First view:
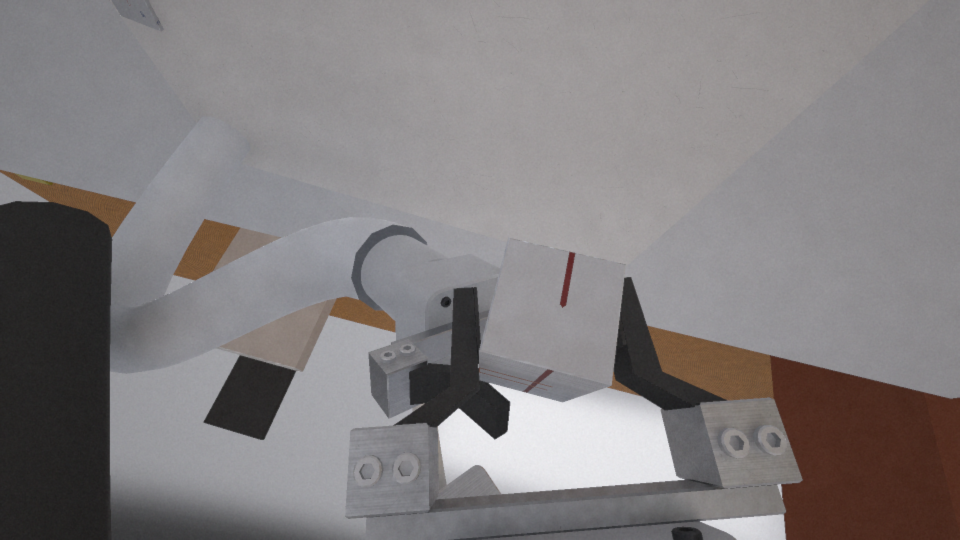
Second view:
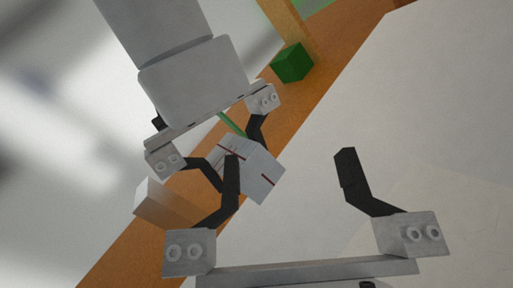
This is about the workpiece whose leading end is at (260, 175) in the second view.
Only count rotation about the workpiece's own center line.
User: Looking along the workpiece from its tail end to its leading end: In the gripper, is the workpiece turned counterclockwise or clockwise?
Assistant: clockwise
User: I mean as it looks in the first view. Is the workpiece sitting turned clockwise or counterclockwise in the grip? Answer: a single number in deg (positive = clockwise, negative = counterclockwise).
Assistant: 18
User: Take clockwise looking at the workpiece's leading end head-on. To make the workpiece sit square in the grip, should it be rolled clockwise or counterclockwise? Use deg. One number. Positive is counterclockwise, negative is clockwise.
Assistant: -18
